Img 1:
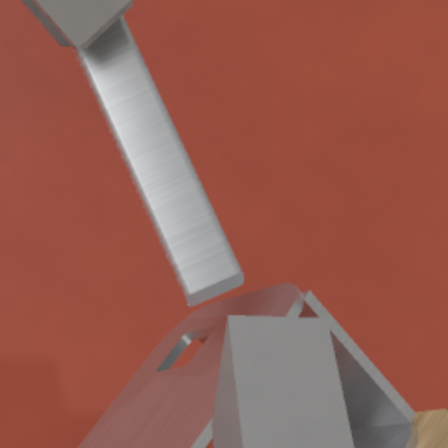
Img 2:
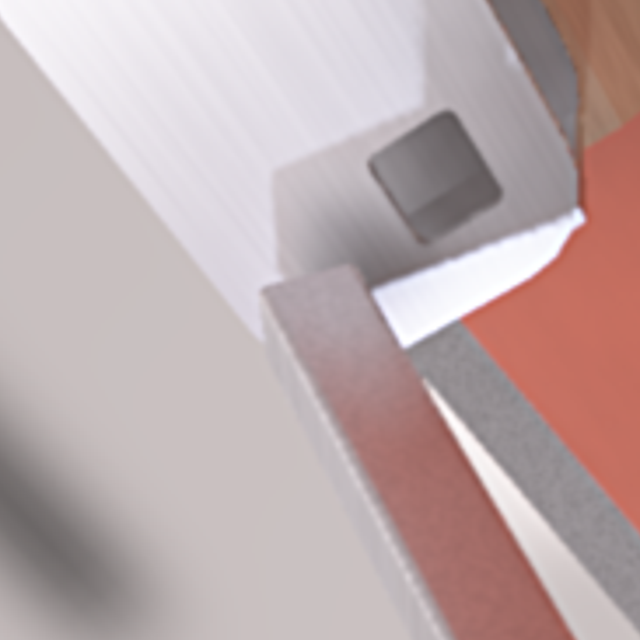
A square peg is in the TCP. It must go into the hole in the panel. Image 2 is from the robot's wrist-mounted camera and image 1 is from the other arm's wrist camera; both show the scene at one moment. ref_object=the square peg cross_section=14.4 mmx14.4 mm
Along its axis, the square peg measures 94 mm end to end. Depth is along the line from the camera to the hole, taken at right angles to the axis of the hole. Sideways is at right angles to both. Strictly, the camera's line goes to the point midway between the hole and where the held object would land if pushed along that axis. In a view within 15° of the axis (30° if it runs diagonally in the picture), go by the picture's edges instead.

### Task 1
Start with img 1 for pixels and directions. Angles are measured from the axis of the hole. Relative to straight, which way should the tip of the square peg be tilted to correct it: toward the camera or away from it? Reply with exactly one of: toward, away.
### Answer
away

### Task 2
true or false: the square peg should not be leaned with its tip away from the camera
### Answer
false

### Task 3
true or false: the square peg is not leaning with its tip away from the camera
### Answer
true

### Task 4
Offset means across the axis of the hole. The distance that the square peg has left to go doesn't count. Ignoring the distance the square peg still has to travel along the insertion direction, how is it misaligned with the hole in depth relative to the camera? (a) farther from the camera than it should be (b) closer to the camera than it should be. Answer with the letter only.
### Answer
b

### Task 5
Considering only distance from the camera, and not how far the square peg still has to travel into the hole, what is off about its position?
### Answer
It is too close to the camera

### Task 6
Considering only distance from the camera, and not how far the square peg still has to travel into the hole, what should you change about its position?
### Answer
Move it farther from the camera

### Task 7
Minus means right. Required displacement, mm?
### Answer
15 mm

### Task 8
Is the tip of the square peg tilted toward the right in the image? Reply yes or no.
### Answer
no

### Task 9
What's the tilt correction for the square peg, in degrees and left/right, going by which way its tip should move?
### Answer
17° right
